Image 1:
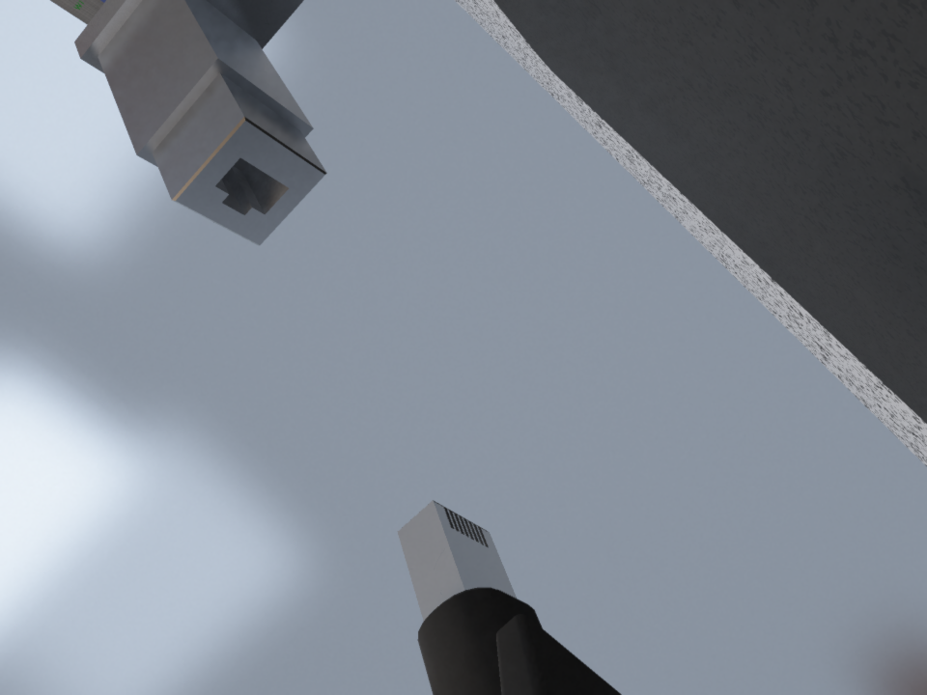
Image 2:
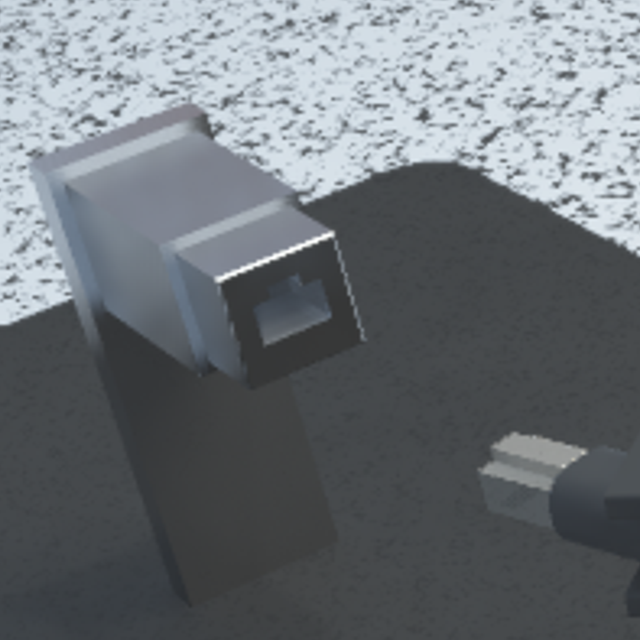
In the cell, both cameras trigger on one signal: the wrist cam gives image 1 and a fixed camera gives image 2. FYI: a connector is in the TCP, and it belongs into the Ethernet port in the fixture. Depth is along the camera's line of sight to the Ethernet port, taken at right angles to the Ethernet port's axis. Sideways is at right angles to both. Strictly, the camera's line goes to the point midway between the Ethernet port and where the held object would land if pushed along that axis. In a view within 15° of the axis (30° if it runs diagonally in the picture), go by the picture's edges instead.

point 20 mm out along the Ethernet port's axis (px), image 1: (287, 253)
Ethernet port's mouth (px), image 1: (253, 187)
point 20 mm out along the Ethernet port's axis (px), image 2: (348, 348)
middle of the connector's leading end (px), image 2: (508, 472)
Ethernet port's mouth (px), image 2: (292, 312)
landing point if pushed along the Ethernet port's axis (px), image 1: (264, 194)
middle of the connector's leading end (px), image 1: (444, 530)
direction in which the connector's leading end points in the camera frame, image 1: [-0.28, -0.56, 0.78]
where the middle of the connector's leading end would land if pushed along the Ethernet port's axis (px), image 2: (276, 318)
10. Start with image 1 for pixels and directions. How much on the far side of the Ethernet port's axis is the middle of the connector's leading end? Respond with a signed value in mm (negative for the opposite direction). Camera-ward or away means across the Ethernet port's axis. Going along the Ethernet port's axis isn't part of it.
+2.7
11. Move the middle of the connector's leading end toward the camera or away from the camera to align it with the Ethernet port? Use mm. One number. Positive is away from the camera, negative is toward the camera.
-2.7
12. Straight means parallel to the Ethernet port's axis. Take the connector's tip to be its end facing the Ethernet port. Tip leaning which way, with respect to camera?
Away from the camera.
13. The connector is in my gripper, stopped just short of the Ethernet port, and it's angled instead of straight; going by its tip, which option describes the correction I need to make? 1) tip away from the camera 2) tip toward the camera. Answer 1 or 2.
2
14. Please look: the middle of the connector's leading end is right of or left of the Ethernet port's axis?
right
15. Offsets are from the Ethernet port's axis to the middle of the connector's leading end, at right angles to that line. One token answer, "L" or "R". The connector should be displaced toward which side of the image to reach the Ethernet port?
L
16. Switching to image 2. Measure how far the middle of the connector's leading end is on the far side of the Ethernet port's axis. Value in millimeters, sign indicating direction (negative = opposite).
-1.8
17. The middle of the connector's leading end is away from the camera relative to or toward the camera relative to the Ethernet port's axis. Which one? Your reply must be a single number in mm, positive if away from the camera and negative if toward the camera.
-1.8
